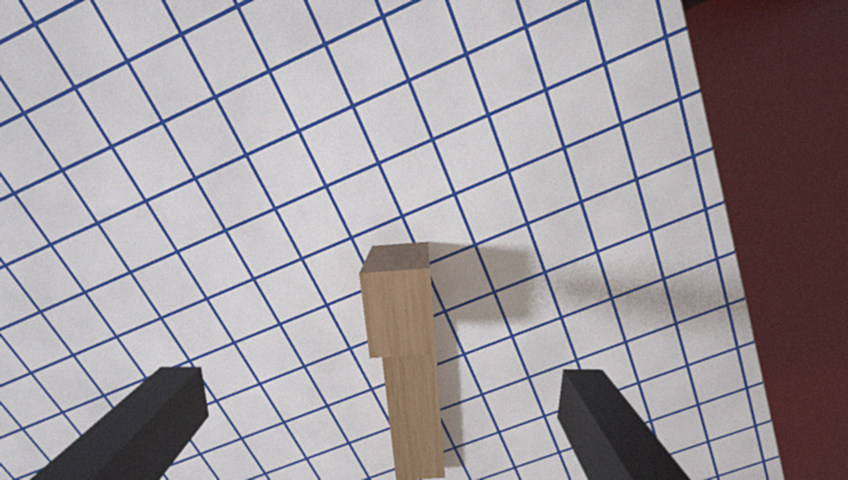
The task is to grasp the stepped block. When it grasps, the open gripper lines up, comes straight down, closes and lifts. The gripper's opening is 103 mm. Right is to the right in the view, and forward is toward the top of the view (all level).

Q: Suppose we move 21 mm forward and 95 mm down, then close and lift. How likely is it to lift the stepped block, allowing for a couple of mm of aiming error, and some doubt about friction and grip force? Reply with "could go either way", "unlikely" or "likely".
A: could go either way

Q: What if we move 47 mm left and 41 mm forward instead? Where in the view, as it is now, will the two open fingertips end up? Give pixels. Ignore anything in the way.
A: (3, 256) and (395, 260)

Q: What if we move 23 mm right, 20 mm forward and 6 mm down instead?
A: (287, 315) and (632, 318)

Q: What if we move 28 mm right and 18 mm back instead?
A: (308, 440) and (643, 441)

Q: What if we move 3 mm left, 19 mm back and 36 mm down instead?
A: (259, 371) and (515, 373)

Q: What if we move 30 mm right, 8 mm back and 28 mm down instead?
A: (335, 359) and (610, 361)

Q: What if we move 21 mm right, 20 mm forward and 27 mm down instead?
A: (302, 289) and (594, 292)

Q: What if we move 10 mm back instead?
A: (212, 419) and (555, 421)

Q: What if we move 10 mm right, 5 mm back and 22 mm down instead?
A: (272, 361) and (562, 363)
